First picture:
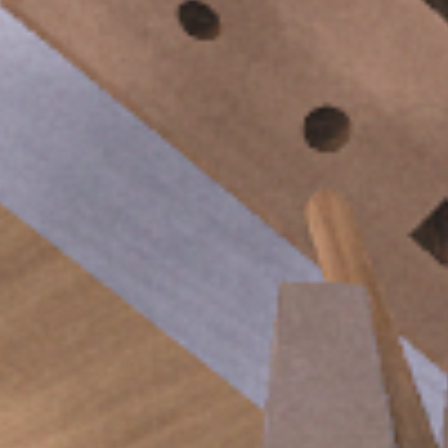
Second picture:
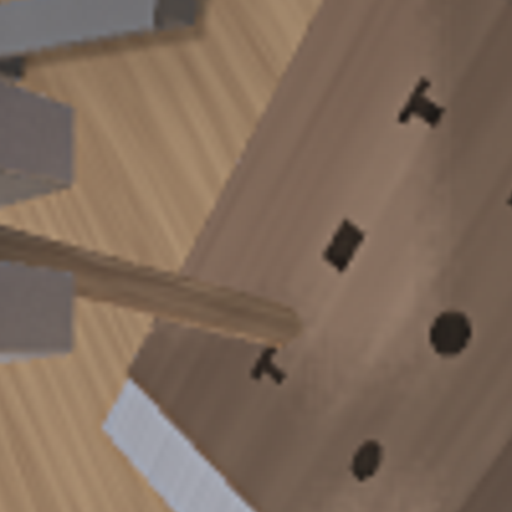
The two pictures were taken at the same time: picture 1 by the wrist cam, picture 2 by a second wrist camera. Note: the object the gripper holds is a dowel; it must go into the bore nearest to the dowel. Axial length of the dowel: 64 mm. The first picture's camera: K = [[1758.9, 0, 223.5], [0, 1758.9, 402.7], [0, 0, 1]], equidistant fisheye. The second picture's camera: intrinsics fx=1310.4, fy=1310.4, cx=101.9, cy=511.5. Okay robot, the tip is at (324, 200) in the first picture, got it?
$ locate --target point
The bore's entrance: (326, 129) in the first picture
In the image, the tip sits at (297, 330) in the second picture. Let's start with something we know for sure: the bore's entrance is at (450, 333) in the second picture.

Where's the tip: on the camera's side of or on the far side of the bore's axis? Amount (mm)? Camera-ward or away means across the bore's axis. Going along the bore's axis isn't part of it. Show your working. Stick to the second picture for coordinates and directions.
The second picture: tip at (297, 330), bore at (450, 333)
The first picture: tip at (324, 200), bore at (326, 129)
Let g be the gap along the axis, d the offset away from the second picture's camera, and s the offset downward in the second picture
s ≈ 2.2 mm
In the second picture it looks 15.2 mm out along the axis: 0.55 g + 0.83 d - 0.01 s = 15.2
In the first picture it looks 6.6 mm out along the axis: 0.33 g - 0.85 d - 0.42 s = 6.6
Solving: g = 25.9 mm, d = 1.2 mm
So: 1.2 mm to the far side
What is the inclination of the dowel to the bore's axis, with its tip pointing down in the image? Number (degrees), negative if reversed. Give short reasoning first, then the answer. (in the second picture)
Tip at (297, 330)
30 mm back along its center line: (83, 274)
If it were straight, that would be at (81, 298)
The difference has a component of 24.2 px up in the image
At about 11.43 px/mm, that's 24.2 / 11.43 = 2.1 mm
Its rear end leans asin(2.1 / 30) = 4° that way, so its tip points down in the image
So: 4
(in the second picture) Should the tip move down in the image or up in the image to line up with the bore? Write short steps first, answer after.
Tip at (297, 330), bore at (450, 333)
Gap along the axis ≈ 25.7 mm
Pushed straight in, it lands at (437, 350)
Its miss has a component of 18.9 px down in the image
Scale that way ≈ 8.68 px/mm
Offset = 18.9 / 8.68 = 2.2 mm
So: up
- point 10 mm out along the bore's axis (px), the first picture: (332, 160)
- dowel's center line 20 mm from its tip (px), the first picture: (353, 287)
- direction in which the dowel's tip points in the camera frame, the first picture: [-0.07, -0.48, 0.88]
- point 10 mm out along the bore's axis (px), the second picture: (399, 325)
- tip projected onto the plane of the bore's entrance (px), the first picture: (311, 114)
